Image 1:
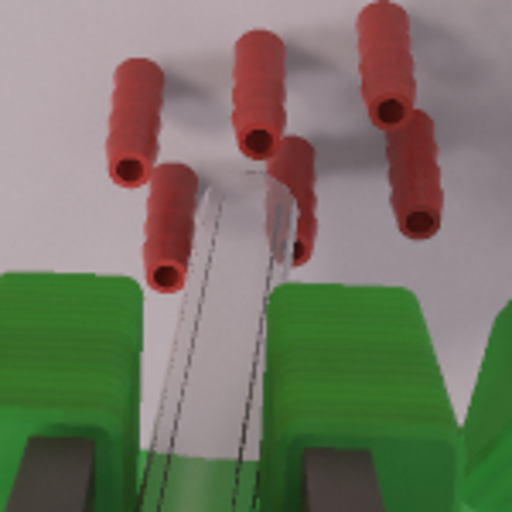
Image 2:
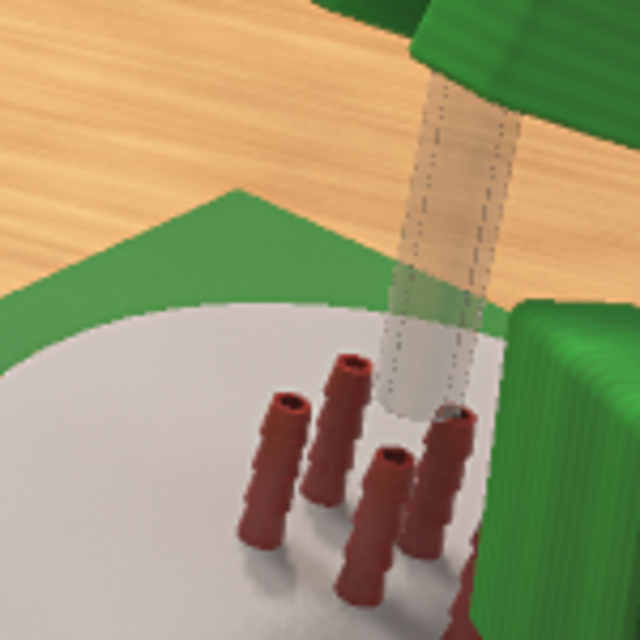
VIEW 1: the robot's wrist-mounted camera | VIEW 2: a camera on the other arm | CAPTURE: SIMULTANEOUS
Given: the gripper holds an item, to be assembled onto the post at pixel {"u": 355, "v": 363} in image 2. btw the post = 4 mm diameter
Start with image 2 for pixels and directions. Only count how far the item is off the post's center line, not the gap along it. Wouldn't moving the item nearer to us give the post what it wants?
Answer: No
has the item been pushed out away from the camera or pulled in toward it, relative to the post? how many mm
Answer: pulled in toward the camera, 7 mm
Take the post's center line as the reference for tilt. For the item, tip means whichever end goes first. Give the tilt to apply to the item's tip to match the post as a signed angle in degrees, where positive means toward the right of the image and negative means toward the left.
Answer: -4°
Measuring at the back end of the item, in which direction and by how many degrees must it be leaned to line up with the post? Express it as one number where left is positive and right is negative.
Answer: -4°
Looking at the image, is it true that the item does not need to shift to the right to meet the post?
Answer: Yes
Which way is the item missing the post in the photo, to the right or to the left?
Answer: It's missing it to the right.
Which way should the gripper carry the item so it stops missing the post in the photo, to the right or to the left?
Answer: It should carry it to the left.
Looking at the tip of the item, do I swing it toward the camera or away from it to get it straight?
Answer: Away
